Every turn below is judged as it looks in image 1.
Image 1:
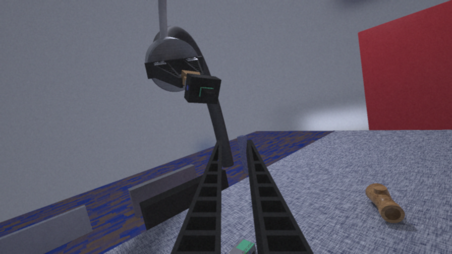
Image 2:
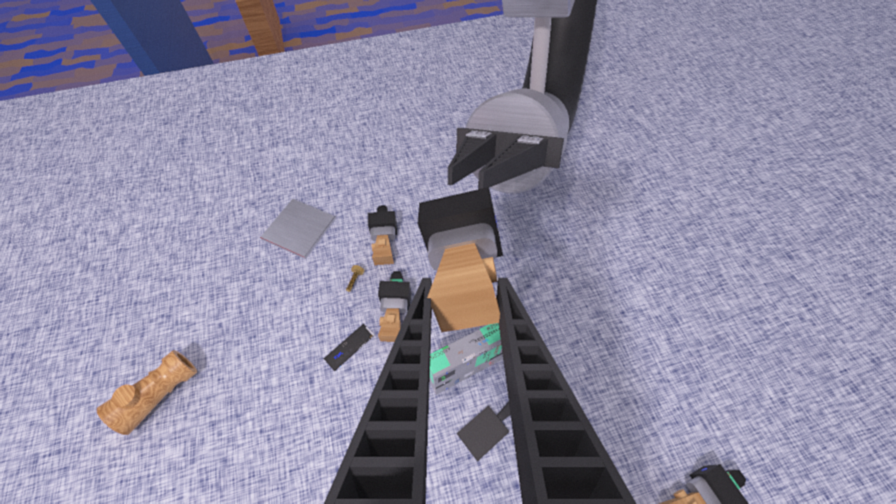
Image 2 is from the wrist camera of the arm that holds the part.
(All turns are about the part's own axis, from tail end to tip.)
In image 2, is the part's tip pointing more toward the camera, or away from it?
Away
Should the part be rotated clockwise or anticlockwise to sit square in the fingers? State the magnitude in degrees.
Anticlockwise, 14.5°
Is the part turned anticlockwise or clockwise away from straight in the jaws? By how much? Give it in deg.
Clockwise, 14.5°
